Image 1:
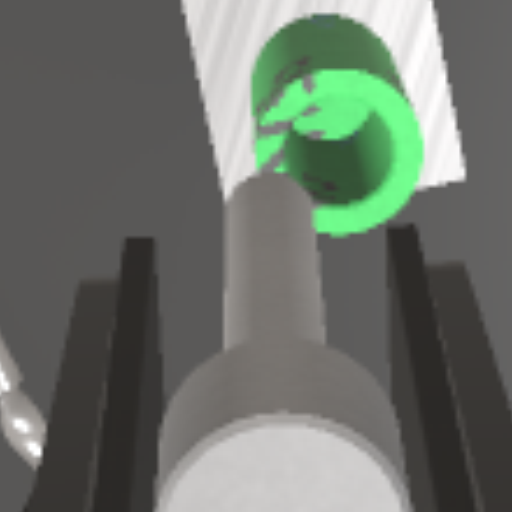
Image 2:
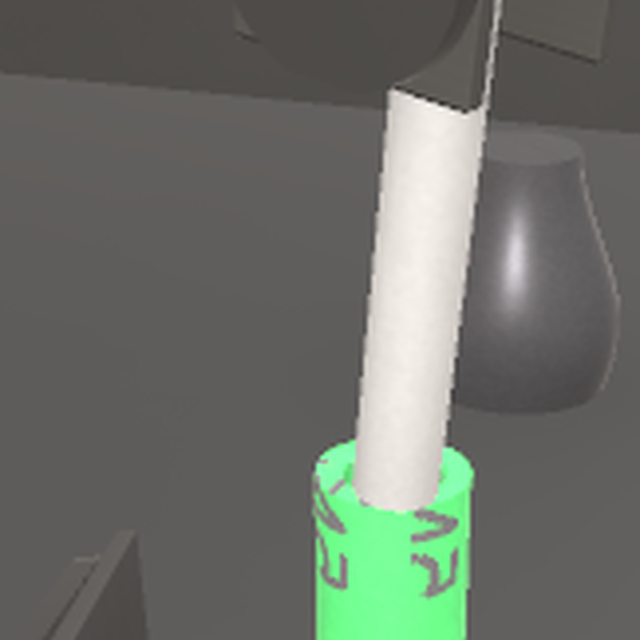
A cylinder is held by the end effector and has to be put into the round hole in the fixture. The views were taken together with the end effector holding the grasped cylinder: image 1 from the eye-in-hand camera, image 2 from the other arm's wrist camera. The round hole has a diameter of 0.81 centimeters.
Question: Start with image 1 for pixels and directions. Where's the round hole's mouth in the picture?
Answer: (339, 152)

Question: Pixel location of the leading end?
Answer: (269, 214)

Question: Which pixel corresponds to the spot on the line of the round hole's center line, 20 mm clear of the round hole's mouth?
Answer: (352, 210)

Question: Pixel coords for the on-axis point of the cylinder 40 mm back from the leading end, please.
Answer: (279, 431)

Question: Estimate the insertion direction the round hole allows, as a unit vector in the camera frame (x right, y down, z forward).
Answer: [-0.02, -0.19, 0.98]

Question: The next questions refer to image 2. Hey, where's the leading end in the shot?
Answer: (395, 488)

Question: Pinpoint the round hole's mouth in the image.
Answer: (393, 471)

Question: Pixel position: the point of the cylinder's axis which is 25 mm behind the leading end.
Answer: (429, 181)

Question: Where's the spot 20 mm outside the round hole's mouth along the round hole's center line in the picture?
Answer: (397, 235)

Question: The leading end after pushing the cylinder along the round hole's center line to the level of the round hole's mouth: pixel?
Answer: (394, 511)

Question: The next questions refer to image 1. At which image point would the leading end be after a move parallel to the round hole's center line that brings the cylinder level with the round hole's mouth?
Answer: (269, 208)

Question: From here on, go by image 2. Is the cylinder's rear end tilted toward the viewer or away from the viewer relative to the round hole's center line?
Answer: toward

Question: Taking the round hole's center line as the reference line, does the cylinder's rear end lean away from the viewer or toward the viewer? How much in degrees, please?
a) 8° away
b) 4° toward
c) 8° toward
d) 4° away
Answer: b

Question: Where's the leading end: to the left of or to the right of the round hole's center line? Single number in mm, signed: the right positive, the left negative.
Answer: 0.1

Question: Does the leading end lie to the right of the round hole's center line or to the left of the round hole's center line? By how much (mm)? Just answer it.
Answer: right, 0.1 mm

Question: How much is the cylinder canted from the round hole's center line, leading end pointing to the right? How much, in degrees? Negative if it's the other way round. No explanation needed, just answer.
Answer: -5

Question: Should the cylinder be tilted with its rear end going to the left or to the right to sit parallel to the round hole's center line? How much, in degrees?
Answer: left, 5°

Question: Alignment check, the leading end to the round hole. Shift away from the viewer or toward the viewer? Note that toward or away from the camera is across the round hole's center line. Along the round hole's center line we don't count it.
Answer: away

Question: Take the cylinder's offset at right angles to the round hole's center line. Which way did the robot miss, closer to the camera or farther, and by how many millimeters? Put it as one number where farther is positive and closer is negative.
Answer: -6.7 mm
